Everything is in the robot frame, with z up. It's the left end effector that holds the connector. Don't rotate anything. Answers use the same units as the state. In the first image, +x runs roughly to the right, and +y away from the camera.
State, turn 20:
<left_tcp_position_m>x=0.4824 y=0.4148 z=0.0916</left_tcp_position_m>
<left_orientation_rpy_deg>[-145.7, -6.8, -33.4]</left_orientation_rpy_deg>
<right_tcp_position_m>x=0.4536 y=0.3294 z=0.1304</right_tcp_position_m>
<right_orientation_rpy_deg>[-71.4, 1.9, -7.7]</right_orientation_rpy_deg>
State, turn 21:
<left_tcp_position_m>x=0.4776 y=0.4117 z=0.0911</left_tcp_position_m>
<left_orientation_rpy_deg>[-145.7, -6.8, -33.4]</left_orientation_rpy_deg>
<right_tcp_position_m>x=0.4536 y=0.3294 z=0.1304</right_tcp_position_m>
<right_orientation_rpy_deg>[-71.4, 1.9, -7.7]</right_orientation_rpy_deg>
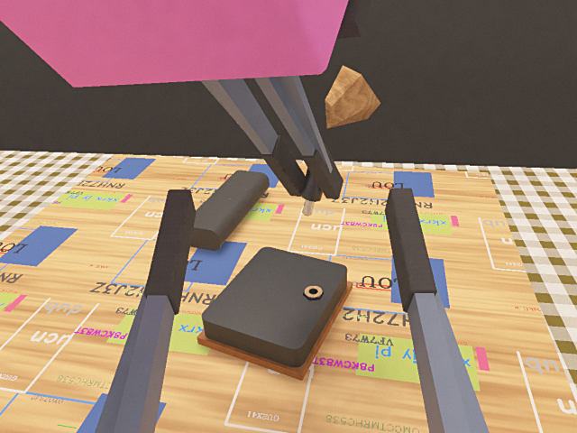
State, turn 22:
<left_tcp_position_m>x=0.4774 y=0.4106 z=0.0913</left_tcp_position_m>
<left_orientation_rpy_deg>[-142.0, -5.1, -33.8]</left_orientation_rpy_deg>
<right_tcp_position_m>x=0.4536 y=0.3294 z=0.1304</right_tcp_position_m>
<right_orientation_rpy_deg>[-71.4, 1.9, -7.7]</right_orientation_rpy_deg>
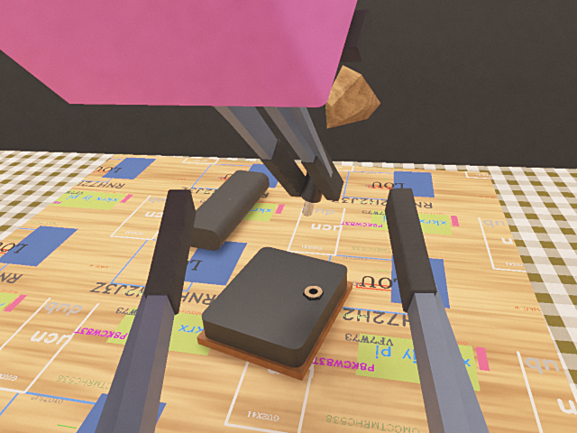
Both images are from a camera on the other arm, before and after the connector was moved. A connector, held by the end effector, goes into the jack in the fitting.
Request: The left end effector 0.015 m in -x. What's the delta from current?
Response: x=-0.0150 y=0.0000 z=0.0000
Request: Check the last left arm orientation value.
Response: [-142.0, -5.1, -33.8]
